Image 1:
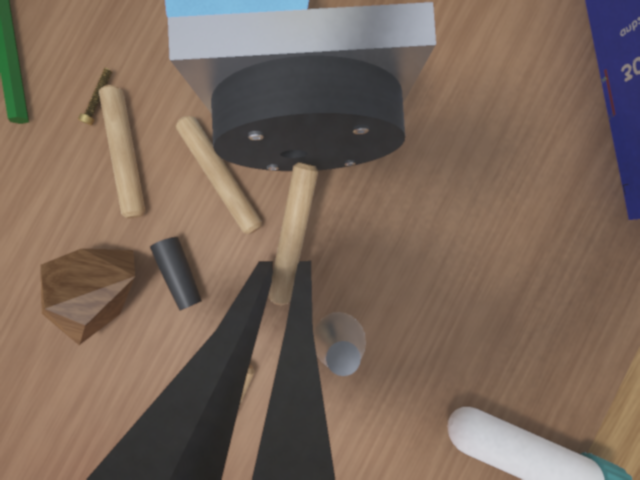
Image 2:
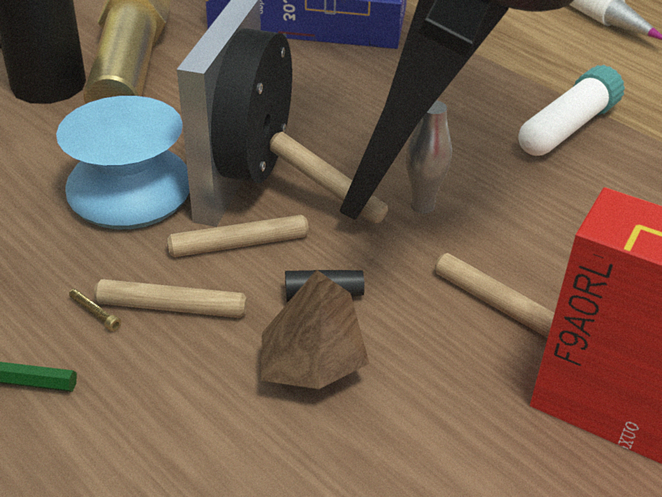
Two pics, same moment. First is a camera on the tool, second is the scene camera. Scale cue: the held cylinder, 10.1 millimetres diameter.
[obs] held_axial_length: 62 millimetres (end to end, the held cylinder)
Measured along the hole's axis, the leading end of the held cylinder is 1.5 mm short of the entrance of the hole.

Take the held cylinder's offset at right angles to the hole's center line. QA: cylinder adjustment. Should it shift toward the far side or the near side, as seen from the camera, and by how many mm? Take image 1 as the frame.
Near side, 9.8 mm
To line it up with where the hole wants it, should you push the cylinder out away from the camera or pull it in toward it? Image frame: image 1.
Pull in
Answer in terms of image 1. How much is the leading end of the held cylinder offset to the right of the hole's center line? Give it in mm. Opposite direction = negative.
4.8
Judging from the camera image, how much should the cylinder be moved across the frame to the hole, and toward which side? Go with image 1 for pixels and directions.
4.8 mm toward the left
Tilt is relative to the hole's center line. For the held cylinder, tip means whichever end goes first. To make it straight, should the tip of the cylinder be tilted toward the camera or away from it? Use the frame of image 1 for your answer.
The tip should be tilted 20° away from the camera.
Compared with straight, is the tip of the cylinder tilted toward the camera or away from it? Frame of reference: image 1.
The tip is tilted 20° toward the camera.
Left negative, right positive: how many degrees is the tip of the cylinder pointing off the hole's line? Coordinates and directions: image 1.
15°
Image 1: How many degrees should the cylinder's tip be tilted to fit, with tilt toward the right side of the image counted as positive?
-15°
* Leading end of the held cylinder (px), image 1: (306, 164)
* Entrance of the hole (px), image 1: (293, 154)
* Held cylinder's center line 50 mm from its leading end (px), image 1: (283, 278)
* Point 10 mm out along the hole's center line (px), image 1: (295, 180)
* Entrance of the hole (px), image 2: (266, 125)
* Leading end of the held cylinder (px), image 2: (273, 139)
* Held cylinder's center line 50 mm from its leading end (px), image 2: (362, 201)
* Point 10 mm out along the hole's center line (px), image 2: (288, 128)
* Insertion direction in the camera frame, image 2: [-0.97, -0.19, 0.18]
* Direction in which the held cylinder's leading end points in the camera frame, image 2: [-0.80, -0.58, 0.15]
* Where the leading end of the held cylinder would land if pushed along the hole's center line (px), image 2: (270, 138)
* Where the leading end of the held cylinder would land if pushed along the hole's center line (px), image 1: (306, 160)
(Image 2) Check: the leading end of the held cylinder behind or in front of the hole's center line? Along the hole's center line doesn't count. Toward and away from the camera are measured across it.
Behind
